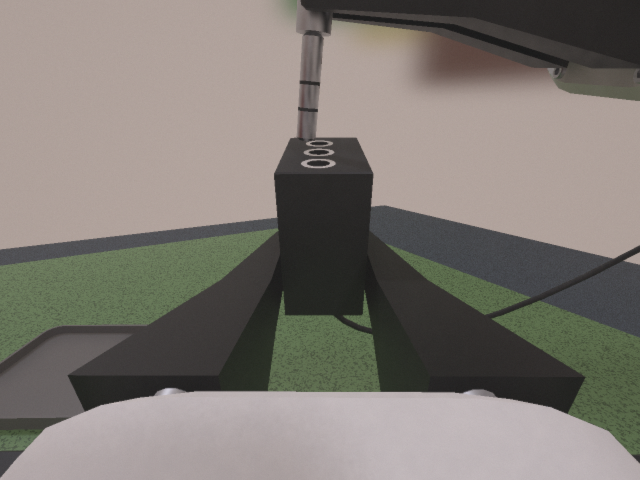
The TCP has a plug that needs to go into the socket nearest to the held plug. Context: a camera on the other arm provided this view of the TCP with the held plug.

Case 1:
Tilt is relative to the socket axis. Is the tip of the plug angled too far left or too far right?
Too far left
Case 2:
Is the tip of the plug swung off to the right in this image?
No.
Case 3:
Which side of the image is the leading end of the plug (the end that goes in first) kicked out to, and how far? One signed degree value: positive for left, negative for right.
6°
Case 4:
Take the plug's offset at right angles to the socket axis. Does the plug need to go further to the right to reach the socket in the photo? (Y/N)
Y
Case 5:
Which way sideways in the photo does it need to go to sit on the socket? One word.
right
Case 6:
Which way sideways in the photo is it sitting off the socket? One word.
left
